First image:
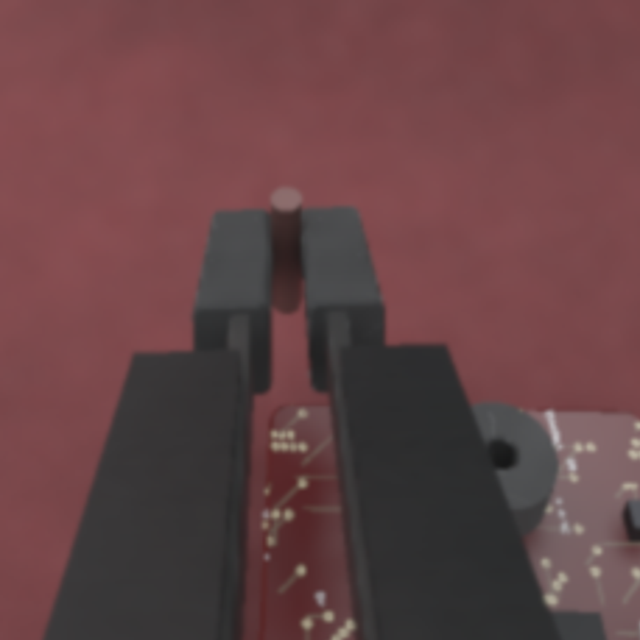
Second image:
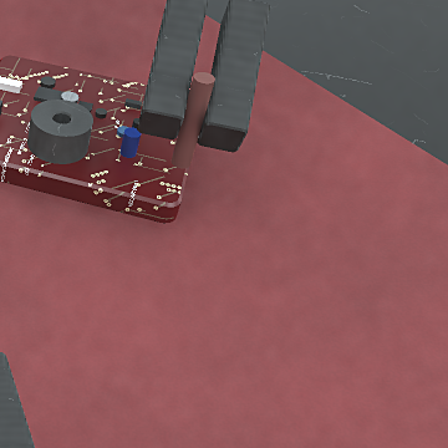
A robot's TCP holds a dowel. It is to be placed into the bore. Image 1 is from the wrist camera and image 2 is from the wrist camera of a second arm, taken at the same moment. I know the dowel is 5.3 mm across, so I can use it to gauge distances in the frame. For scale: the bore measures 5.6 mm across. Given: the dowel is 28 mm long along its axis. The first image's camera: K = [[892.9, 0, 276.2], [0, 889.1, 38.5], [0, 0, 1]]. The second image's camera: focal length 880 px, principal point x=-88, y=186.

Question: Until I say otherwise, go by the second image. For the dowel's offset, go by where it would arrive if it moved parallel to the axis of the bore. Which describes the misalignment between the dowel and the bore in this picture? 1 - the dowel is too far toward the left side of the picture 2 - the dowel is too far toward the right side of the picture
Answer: 2
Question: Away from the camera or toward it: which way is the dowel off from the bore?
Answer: toward
